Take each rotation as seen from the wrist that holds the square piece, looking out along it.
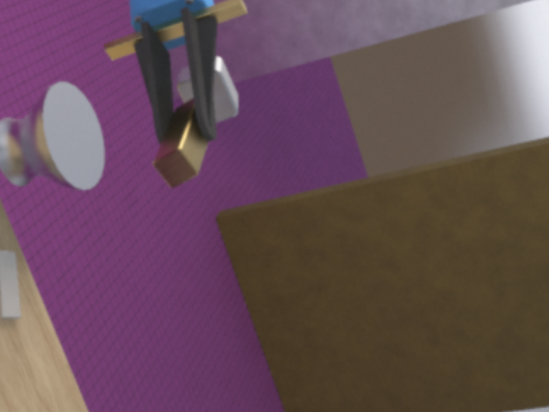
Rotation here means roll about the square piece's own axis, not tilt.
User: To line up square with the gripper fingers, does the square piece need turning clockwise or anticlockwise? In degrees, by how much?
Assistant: 13.2 degrees anticlockwise
